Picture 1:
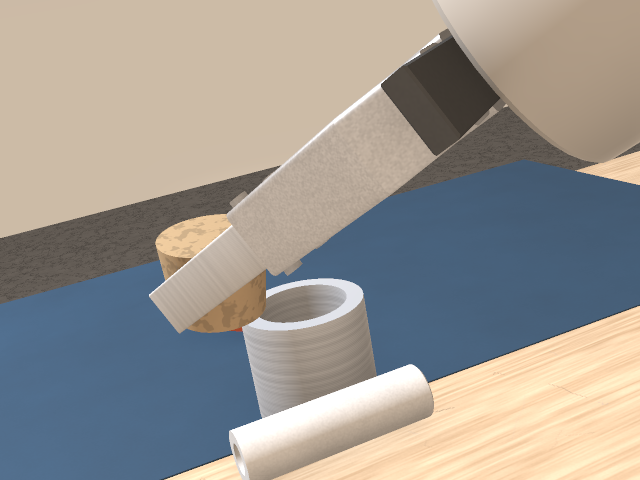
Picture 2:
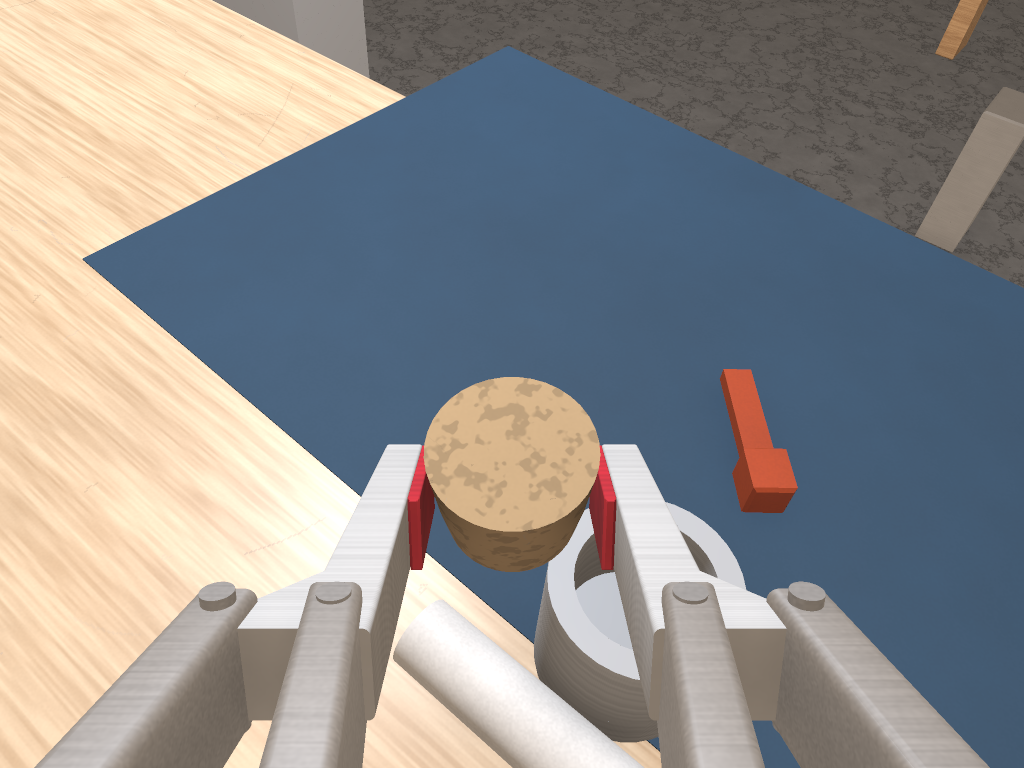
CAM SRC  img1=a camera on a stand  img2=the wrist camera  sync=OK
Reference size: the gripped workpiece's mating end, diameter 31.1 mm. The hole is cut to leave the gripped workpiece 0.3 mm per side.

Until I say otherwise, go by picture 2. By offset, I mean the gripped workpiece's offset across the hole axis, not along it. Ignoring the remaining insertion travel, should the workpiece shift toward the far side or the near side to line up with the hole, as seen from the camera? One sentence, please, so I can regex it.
It should shift toward the near side.

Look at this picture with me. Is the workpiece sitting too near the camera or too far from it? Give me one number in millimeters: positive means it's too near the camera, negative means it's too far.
-2.6 mm

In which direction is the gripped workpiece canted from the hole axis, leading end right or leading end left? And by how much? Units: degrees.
Right, 1°

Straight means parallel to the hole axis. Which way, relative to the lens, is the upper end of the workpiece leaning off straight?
Toward the lens

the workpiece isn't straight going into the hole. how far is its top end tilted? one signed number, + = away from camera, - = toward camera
-7°

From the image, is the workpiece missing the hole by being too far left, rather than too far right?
Yes

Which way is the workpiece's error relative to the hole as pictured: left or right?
Left

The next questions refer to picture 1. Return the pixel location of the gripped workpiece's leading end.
(221, 309)

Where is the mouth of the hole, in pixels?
(301, 302)

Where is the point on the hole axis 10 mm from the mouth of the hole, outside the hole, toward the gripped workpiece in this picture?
(296, 276)

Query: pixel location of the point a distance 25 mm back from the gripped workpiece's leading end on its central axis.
(210, 237)

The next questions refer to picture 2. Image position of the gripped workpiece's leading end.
(511, 509)

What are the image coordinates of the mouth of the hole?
(646, 582)

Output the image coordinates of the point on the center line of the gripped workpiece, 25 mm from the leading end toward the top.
(511, 452)

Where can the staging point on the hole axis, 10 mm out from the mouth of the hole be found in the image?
(655, 559)

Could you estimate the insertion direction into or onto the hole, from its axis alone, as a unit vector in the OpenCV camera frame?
[-0.05, 0.65, 0.76]

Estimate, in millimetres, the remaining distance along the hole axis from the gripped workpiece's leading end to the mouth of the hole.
10.5 mm

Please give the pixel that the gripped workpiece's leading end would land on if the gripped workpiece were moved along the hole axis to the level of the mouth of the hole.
(509, 534)

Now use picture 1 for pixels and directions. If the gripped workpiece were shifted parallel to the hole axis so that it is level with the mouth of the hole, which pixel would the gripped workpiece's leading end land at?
(228, 339)

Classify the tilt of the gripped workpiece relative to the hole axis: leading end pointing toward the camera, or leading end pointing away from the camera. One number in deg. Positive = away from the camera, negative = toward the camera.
6
